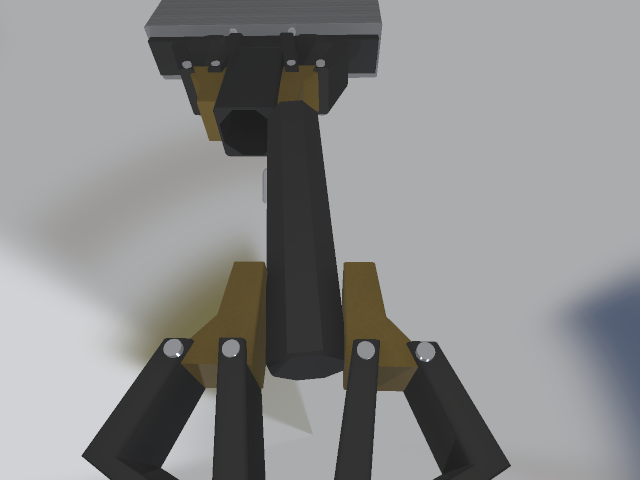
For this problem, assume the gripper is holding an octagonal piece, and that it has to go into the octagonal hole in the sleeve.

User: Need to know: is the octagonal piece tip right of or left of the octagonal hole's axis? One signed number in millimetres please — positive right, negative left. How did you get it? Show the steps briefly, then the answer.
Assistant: Leading end at [293, 121], octagonal hole at [248, 133]
Gap along the axis ≈ 1.2 mm
Pushed straight in, it lands at [293, 120]
Its miss has a component of 42.1 px right
Scale that way ≈ 2.13 px/mm
Offset = 42.1 / 2.13 = 19.8 mm
=> 19.8
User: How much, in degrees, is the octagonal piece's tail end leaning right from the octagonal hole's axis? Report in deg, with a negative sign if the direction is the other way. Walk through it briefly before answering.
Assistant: Leading end at [293, 121]
50 mm back along its center line: [298, 201]
If it were straight, that would be at [285, 201]
The difference has a component of 12.8 px right
At about 2.59 px/mm, that's 12.8 / 2.59 = 4.9 mm
Its tail end leans asin(4.9 / 50) = 6° that way, so its leading end points left
=> 6
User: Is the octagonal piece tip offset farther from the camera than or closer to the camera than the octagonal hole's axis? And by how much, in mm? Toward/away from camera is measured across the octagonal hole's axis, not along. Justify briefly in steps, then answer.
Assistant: Leading end at [293, 121], octagonal hole at [248, 133]
Gap along the axis ≈ 1.2 mm
Pushed straight in, it lands at [293, 120]
Its miss has a component of 22.8 px closer to the camera
Scale that way ≈ 1.72 px/mm
Offset = 22.8 / 1.72 = 13.3 mm
=> Closer, 13.3 mm
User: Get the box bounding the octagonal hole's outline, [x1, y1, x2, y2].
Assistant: [220, 110, 276, 154]
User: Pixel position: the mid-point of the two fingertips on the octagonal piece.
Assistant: [306, 280]
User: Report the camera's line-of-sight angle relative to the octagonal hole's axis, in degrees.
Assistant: 39 degrees
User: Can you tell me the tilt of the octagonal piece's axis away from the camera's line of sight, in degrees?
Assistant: 36 degrees
